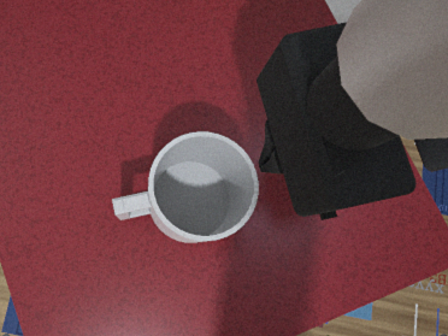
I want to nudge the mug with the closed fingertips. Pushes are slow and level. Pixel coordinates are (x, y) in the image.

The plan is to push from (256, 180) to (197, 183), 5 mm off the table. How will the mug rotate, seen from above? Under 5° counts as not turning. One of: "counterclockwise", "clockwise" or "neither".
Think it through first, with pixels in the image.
In the image, it goes mostly left.
The center of mass is at (188, 196). Projected to the push's height, it's at (184, 200).
The push's line passes above the center of mass.
Pushing left, above the center of mass, turns it counterclockwise.
Answer: counterclockwise
